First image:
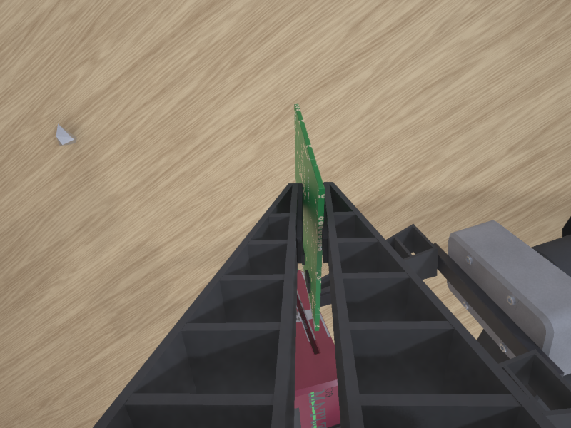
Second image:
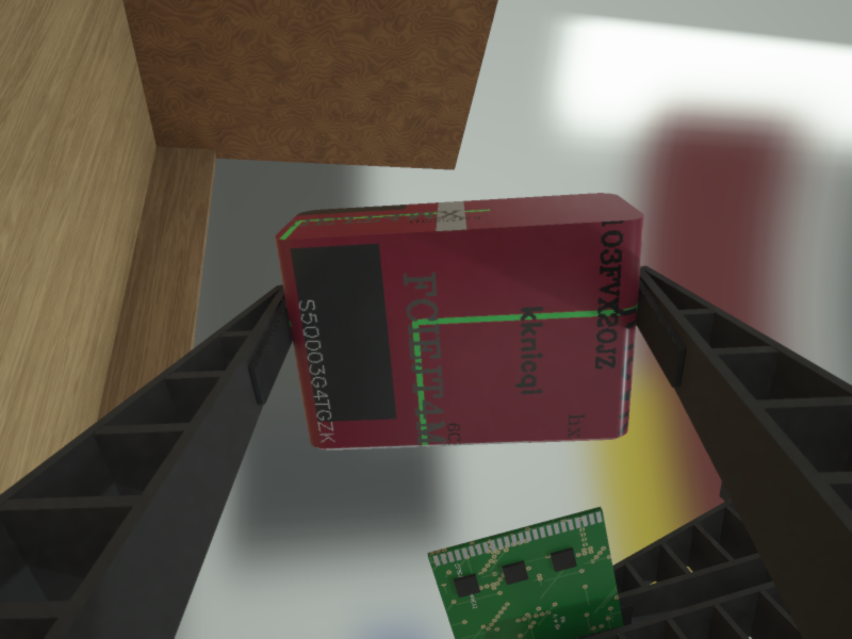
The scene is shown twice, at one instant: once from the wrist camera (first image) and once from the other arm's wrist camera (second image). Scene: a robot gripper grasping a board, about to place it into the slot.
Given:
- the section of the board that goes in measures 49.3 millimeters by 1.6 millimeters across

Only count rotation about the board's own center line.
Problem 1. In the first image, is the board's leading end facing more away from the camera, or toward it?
Away

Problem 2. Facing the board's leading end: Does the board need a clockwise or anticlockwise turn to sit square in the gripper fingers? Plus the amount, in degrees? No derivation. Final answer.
Anticlockwise, 8.4 deg

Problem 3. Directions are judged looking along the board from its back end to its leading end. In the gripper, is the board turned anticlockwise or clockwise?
Anticlockwise
